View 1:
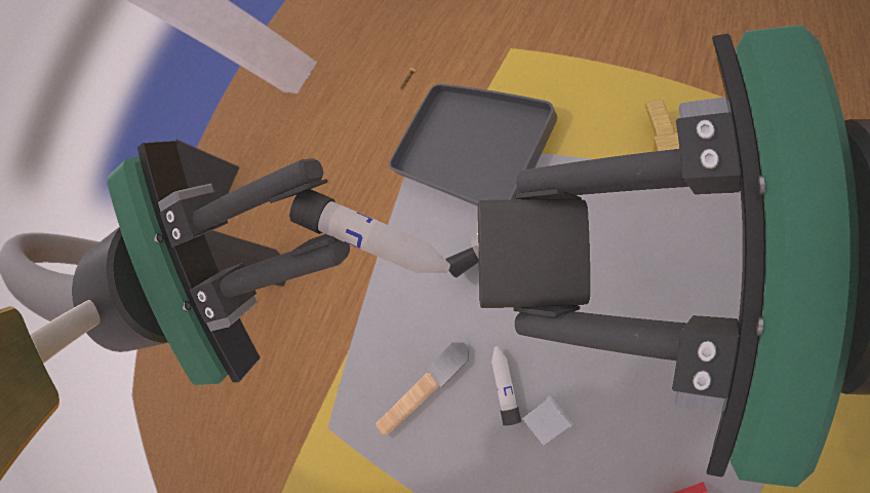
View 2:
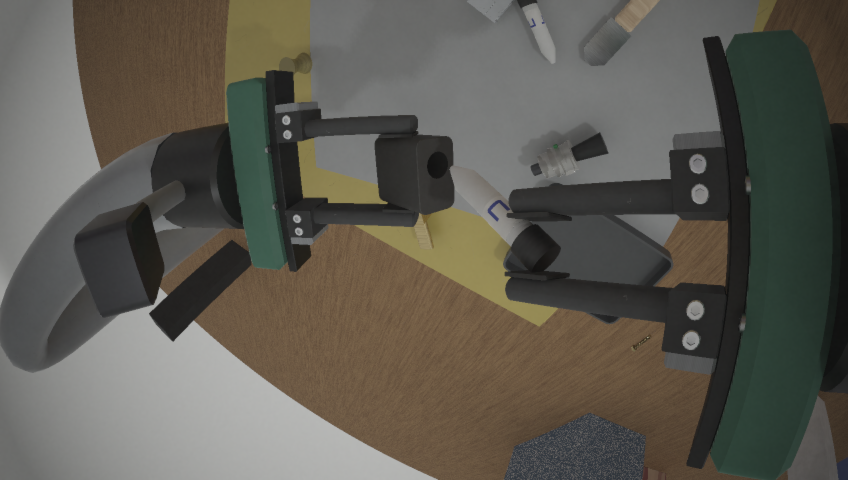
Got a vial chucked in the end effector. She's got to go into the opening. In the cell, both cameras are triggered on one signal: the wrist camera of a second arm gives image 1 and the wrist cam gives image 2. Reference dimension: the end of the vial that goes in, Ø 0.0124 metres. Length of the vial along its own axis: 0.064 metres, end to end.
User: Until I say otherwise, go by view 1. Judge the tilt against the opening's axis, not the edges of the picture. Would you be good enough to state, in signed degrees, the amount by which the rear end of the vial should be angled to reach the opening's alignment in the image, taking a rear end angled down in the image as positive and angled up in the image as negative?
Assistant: +24°
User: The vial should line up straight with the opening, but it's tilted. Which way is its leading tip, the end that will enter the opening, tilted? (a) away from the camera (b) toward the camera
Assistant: a
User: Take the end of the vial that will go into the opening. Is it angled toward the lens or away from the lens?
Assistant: Away from the lens
